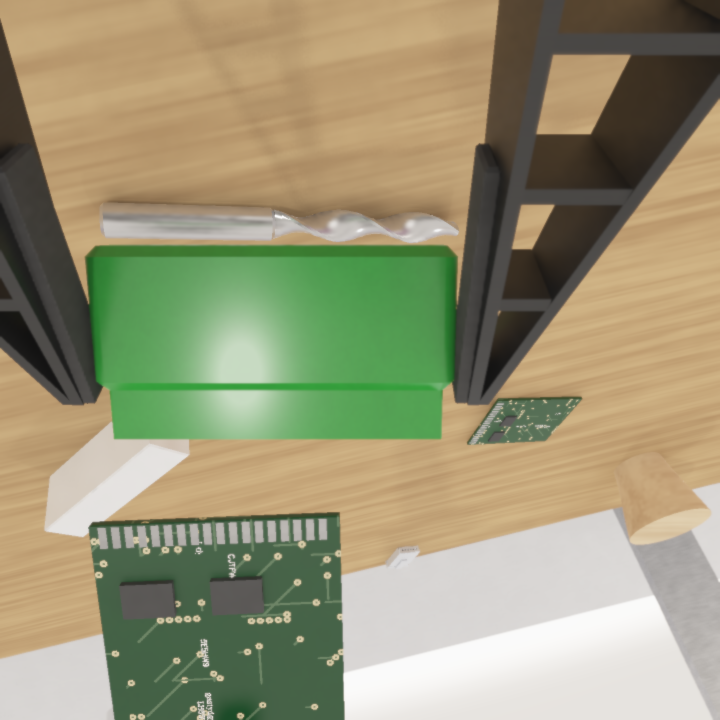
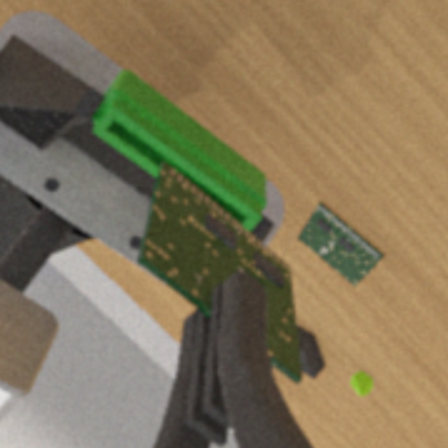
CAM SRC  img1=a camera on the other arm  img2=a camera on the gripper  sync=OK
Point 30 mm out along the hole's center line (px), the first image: [286, 616]
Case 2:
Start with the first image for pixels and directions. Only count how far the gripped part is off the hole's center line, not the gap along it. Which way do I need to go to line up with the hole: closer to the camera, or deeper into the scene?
Closer to the camera.
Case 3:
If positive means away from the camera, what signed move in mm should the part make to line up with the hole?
-7 mm
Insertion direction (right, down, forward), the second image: [-0.01, -0.53, 0.85]
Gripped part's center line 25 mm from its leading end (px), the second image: [225, 267]
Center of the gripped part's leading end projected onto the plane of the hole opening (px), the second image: [229, 188]
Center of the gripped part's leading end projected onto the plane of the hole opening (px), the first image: [210, 420]
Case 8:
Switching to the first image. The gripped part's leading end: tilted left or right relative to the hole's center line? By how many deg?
Left, 1°
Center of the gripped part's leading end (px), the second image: [227, 217]
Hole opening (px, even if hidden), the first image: [281, 430]
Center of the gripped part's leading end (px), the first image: [216, 518]
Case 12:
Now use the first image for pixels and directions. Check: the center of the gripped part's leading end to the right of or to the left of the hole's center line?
Left
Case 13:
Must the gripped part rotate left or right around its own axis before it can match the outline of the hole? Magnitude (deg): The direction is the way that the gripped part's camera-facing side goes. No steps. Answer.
Left, 3°
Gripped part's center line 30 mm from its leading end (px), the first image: [229, 679]
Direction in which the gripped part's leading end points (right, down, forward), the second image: [-0.02, -0.49, 0.87]
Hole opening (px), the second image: [180, 175]
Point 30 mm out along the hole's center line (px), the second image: [169, 232]
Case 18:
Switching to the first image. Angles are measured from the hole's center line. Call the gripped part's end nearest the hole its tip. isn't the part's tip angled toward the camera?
yes
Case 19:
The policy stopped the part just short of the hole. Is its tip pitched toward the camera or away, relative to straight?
Its tip is pitched toward the camera.
